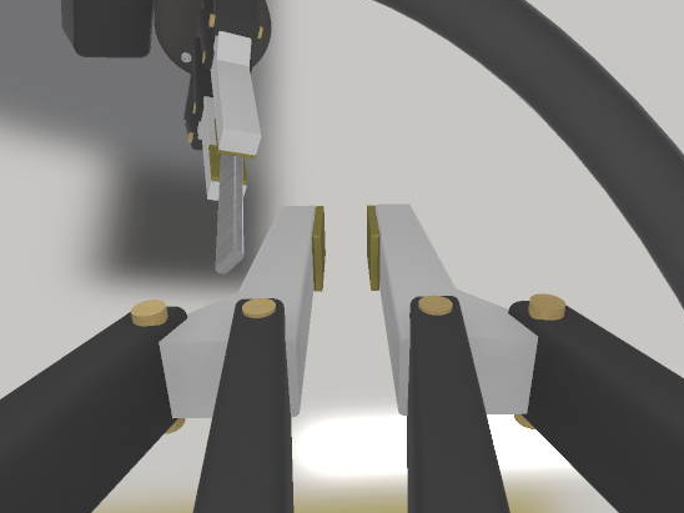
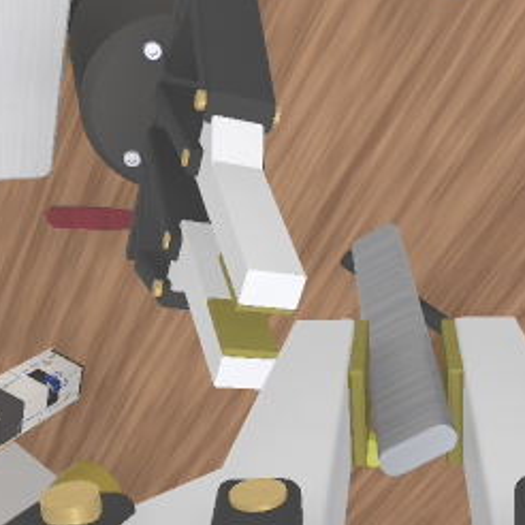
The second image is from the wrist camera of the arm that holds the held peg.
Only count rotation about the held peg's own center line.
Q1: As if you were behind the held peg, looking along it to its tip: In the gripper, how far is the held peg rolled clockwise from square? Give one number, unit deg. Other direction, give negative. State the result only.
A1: -27

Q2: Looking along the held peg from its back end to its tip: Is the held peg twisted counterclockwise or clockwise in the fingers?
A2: counterclockwise

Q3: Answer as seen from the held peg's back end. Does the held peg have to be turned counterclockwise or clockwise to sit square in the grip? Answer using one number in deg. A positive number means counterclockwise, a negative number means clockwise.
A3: -27
